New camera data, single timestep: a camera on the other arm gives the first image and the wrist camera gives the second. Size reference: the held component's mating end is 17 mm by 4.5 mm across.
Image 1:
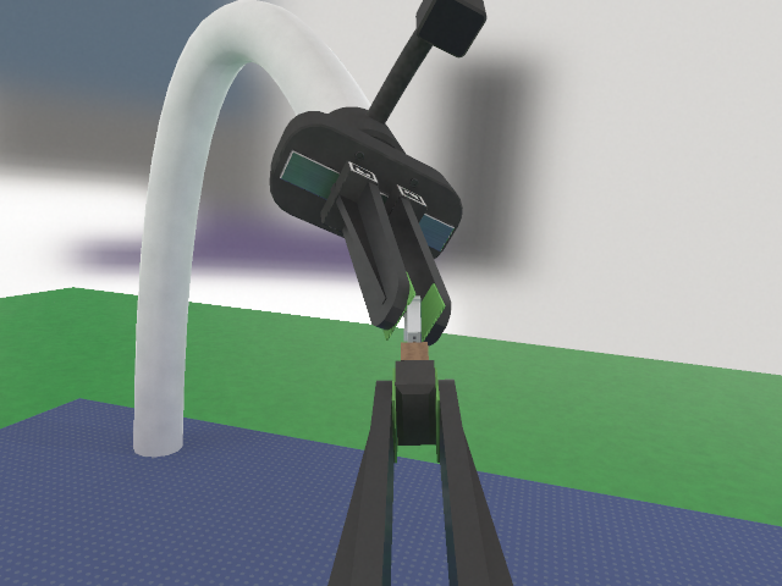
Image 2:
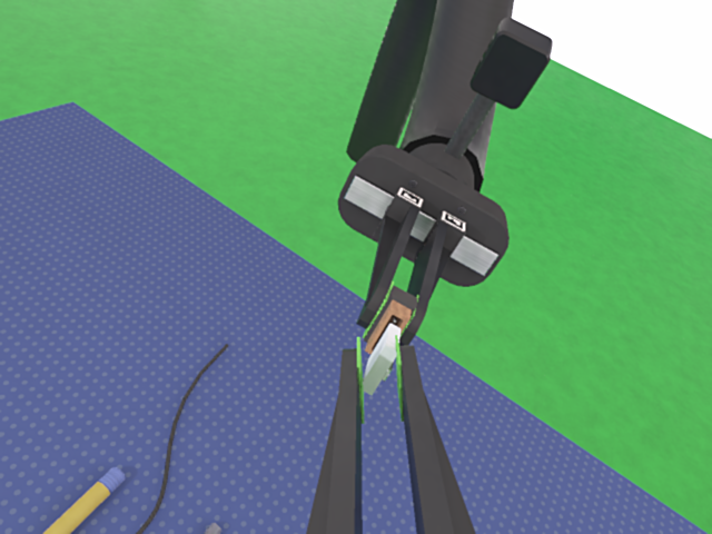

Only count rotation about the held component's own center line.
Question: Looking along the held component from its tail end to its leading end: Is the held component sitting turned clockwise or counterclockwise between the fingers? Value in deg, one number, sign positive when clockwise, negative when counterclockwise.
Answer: 32

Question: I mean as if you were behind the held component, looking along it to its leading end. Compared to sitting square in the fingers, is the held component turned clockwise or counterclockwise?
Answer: clockwise

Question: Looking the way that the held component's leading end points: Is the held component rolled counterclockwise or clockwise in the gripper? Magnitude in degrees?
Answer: 32 deg clockwise
